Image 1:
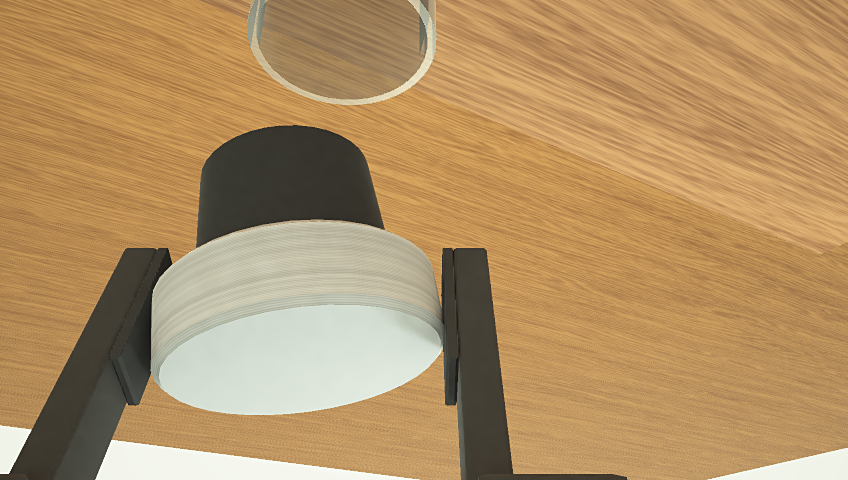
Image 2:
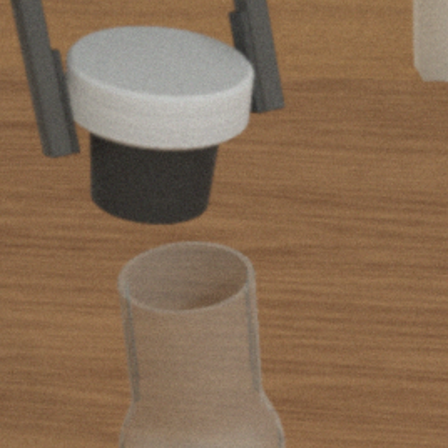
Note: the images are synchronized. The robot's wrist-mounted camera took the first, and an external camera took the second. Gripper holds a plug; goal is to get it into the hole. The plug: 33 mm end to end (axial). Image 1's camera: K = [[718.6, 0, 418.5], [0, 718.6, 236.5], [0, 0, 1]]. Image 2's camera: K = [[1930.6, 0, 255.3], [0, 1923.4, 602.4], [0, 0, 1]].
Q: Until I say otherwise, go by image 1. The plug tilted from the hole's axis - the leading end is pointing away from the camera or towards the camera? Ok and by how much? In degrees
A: away, 2°
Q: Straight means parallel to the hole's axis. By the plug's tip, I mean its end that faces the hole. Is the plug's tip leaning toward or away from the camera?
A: It's leaning away from the camera.
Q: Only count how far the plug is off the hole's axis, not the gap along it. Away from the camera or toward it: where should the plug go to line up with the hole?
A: Toward it
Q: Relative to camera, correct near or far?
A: Near
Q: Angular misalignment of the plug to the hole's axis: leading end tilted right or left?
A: left
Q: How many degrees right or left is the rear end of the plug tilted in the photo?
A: 10° right.
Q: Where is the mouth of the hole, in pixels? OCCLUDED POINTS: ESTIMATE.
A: (342, 42)
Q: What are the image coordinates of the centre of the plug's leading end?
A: (286, 179)
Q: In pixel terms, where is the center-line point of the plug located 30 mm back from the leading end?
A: (303, 349)
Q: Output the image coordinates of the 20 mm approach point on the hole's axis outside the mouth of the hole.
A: (335, 132)
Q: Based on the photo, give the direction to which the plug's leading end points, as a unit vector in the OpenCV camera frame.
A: [-0.17, -0.85, 0.50]
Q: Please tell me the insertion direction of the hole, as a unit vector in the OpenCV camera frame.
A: [0.00, -0.86, 0.51]
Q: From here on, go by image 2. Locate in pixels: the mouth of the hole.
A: (186, 276)
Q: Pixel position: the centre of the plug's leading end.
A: (149, 198)
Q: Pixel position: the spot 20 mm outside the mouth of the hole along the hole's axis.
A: (179, 202)
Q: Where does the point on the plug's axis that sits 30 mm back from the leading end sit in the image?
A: (159, 72)
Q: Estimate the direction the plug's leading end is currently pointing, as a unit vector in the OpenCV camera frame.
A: [-0.11, 0.79, 0.60]
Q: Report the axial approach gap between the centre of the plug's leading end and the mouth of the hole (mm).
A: 25.7 mm
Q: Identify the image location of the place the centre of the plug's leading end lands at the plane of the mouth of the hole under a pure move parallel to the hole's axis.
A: (159, 294)
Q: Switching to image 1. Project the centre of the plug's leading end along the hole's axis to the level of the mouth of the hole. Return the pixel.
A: (299, 63)
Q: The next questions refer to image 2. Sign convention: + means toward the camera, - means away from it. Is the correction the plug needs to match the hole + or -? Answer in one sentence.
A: The correction is -.
